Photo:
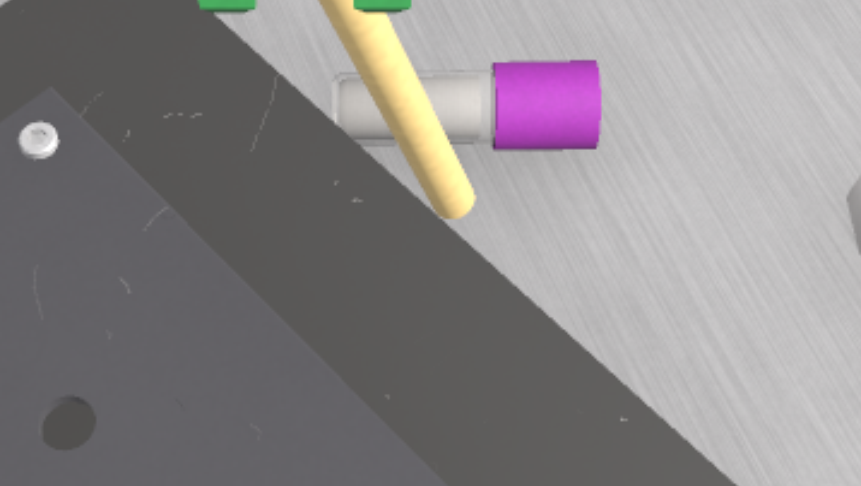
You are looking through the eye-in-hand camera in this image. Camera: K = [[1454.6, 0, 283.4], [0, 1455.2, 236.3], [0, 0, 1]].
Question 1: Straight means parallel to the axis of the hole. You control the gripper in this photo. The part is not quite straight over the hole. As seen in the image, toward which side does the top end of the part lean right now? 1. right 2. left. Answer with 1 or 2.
2
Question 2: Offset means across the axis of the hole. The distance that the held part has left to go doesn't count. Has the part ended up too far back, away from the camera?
Yes
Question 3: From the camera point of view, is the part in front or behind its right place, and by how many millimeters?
Behind, 12.6 mm
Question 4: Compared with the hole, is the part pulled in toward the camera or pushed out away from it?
Pushed out
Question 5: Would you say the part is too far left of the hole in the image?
No
